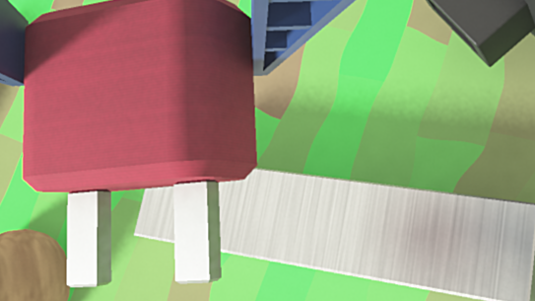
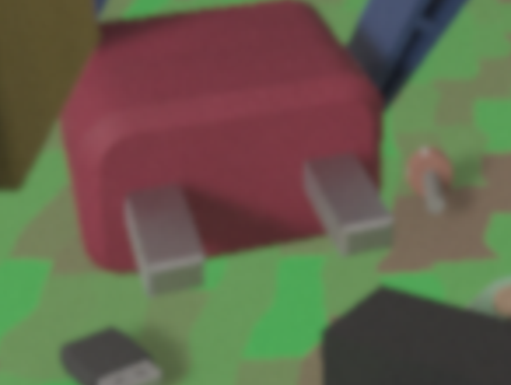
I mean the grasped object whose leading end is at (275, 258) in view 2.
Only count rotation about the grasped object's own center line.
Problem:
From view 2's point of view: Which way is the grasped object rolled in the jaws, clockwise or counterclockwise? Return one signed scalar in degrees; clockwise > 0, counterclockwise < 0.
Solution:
-27
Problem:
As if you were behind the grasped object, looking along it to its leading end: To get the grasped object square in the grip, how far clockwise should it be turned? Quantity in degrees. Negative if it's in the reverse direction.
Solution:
-27
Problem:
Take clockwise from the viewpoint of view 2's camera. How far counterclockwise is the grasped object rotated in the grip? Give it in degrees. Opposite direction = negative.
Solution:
27
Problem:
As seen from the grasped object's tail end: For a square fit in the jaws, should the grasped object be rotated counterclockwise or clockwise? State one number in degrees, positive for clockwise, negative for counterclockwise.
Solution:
-27
